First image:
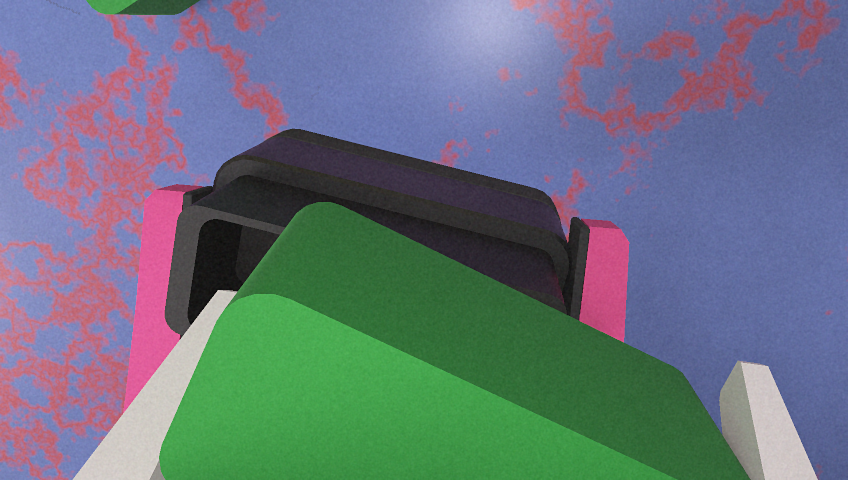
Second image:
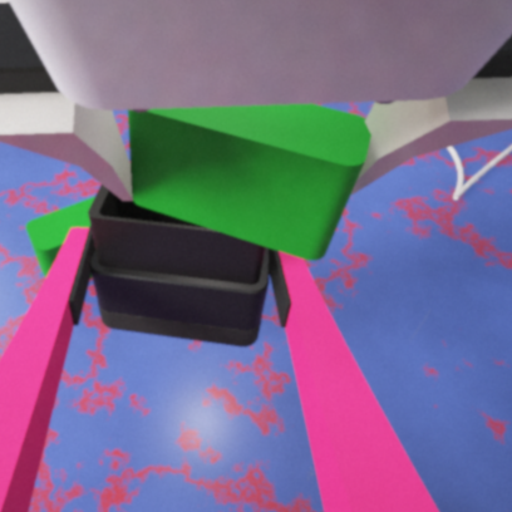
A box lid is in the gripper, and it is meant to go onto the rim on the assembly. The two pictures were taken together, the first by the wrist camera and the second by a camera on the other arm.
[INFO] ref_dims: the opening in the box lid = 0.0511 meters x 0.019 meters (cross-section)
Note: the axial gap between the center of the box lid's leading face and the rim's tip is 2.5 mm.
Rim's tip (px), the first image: [360, 315]
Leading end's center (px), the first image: [469, 360]
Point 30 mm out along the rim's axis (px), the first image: [302, 444]
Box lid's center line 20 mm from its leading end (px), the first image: [474, 454]
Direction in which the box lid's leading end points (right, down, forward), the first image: [0.04, -0.31, 0.95]
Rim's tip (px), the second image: [180, 205]
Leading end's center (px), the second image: [232, 207]
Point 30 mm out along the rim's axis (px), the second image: [179, 106]
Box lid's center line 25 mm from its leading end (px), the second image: [246, 126]
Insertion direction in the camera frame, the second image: [-0.01, 0.70, 0.72]
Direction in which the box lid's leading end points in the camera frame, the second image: [-0.07, 0.68, 0.73]
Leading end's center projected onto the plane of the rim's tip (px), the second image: [232, 214]
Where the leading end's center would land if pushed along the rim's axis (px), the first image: [470, 352]

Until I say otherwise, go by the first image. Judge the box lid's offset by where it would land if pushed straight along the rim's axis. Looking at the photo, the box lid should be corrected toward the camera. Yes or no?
Yes

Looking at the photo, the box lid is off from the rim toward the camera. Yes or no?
No

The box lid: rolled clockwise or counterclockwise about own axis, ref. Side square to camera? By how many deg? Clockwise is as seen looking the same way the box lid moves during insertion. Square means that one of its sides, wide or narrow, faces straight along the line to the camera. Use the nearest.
Clockwise, 30°

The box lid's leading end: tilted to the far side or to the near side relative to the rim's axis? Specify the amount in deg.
Near side, 1°

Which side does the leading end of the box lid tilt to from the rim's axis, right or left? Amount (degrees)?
Left, 3°

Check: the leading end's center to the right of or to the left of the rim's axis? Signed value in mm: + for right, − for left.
14.7

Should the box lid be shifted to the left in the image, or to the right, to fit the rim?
It should be shifted to the left.

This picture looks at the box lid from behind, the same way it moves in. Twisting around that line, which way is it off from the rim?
Clockwise.

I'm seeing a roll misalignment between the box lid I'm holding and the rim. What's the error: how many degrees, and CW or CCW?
13° CW

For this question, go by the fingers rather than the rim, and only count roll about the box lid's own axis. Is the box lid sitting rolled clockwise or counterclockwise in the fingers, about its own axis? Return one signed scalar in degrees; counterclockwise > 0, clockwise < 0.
-22
